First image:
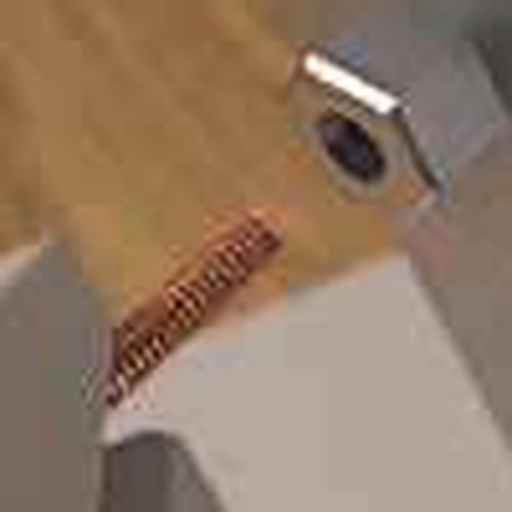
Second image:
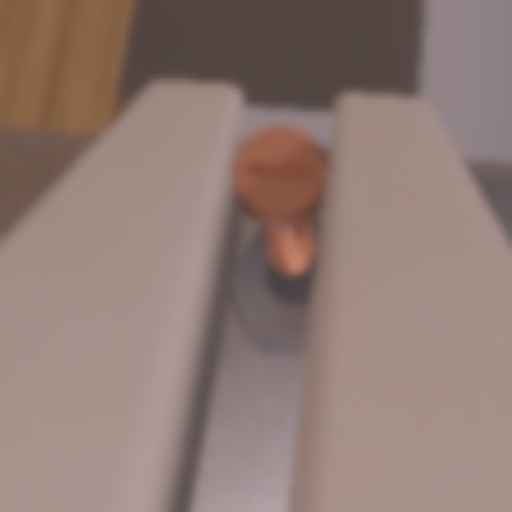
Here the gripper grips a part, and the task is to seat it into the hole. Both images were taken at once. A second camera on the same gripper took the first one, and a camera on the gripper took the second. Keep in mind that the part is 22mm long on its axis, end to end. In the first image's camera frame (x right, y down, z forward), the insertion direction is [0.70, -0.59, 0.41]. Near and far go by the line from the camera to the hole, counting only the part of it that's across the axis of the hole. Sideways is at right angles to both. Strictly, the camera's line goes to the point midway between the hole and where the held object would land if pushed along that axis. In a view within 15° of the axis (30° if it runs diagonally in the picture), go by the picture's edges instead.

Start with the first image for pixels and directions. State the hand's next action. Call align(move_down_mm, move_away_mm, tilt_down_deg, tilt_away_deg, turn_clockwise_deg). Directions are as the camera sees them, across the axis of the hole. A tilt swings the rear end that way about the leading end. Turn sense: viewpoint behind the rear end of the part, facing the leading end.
align(0.0, -0.2, 0, 0, 0)
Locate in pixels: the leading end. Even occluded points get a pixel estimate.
(264, 229)
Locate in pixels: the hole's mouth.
(352, 148)
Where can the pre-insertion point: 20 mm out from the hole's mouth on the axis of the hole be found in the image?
(75, 404)
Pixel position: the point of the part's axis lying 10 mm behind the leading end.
(124, 358)
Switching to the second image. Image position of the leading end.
(291, 252)
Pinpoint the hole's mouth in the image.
(295, 275)
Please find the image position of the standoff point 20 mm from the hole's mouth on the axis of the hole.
(285, 208)
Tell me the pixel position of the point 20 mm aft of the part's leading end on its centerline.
(281, 179)
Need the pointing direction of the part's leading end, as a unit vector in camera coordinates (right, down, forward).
[0.06, 0.35, 0.94]
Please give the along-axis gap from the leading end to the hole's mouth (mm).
7 mm
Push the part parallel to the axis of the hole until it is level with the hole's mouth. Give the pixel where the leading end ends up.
(294, 272)
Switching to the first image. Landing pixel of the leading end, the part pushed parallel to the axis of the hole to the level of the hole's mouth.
(350, 150)
